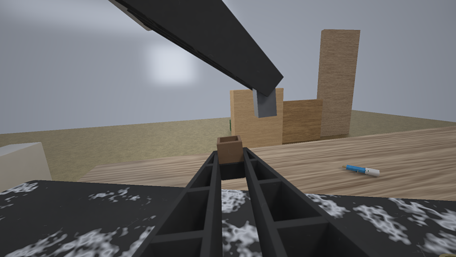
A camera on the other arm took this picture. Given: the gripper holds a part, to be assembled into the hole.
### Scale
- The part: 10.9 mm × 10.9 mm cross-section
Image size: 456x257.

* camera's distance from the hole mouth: 11.0 cm
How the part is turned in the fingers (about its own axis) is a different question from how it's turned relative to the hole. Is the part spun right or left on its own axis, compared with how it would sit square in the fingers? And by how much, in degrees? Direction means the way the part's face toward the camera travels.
2° right
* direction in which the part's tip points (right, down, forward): [0.11, 0.97, 0.21]
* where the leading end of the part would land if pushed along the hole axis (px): (266, 134)
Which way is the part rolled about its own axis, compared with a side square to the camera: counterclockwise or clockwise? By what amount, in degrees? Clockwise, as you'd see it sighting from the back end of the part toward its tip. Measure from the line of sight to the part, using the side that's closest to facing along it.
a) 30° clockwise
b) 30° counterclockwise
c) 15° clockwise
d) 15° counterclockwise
d
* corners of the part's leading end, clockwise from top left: (254, 115), (271, 113), (276, 115), (258, 118)
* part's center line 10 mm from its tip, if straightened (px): (264, 99)
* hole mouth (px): (228, 139)
